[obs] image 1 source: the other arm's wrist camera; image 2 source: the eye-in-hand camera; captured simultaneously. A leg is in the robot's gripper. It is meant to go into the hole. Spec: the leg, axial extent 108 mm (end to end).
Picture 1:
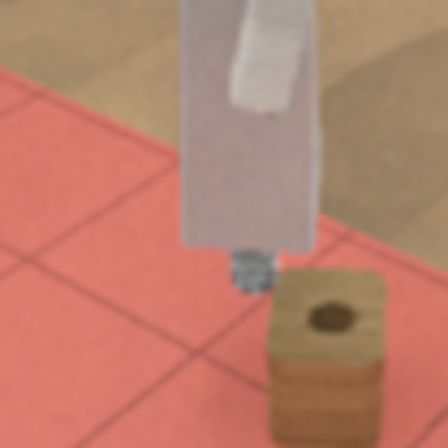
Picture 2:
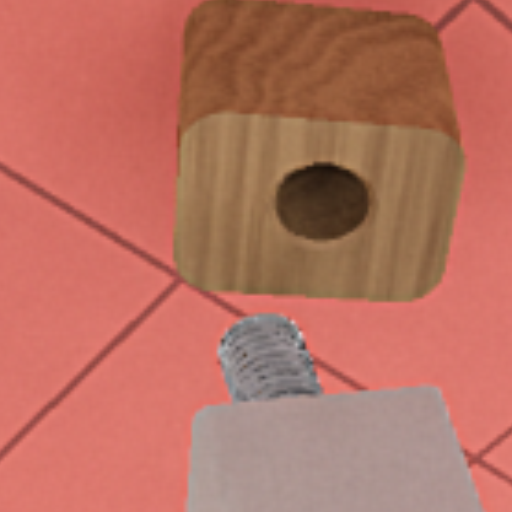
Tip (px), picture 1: [254, 278]
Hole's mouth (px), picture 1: [332, 315]
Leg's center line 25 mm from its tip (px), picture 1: [252, 195]
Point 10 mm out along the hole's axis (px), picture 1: [332, 277]
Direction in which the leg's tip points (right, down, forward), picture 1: [-0.07, 0.64, 0.76]
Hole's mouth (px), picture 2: [322, 207]
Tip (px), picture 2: [259, 344]
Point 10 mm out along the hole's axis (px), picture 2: [327, 263]
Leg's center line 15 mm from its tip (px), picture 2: [290, 432]
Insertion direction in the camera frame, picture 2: [-0.12, -0.67, 0.74]
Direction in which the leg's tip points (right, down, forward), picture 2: [-0.32, -0.64, 0.70]
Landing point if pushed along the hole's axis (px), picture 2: [258, 318]
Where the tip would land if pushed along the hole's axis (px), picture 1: [254, 295]
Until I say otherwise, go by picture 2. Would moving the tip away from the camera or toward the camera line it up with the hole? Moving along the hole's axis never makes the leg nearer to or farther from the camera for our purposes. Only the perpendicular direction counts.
Toward
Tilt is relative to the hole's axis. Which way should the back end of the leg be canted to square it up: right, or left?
It should be canted left.
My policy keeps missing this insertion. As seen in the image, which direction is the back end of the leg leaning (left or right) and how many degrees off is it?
Right, 12 degrees
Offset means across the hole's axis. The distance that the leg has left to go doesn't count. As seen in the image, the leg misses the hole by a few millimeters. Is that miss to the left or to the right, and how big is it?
To the left, 7.9 mm
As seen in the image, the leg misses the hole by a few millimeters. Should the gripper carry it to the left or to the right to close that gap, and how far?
To the right, 7.9 mm
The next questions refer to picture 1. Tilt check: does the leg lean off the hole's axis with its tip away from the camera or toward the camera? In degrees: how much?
12 degrees away
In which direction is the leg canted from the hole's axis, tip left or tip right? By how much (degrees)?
1 degree left
